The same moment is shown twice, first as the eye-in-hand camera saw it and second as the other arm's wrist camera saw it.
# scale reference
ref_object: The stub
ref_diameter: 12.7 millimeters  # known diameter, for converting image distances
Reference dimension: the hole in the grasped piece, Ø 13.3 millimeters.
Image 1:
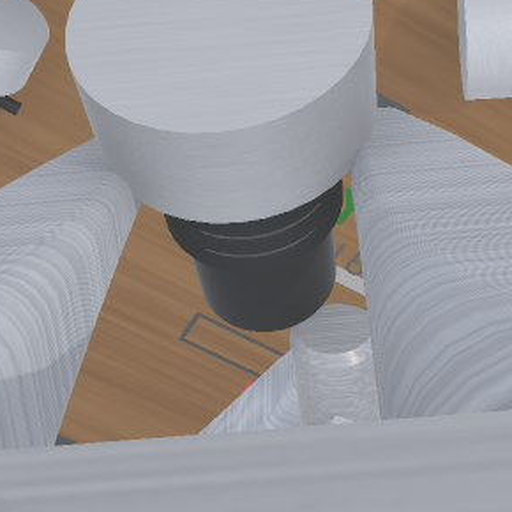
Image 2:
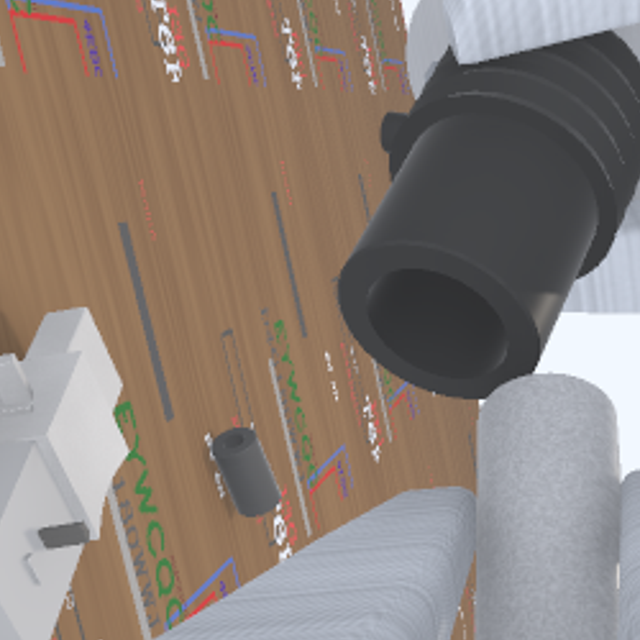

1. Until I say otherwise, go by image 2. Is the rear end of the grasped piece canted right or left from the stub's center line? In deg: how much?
Right, 19°
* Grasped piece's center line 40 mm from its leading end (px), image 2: (569, 64)
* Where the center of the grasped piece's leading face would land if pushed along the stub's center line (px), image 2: (435, 352)

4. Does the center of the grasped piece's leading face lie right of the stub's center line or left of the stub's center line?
Left

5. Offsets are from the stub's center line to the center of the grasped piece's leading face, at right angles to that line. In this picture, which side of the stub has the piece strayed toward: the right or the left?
It has strayed toward the left.

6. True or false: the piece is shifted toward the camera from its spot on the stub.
True

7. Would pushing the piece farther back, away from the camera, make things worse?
No
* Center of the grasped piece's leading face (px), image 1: (268, 273)
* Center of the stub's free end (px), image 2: (547, 412)
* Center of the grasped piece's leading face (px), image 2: (436, 325)
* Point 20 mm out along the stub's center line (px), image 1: (323, 206)
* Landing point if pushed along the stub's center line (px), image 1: (271, 292)
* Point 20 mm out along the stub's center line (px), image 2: (543, 267)

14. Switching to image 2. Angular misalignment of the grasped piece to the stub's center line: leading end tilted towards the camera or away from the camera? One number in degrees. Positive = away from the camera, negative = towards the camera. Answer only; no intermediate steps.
3

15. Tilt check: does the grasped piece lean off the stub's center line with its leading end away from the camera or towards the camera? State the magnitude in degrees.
Away, 3°
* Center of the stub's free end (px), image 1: (335, 328)
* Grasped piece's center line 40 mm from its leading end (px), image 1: (230, 78)
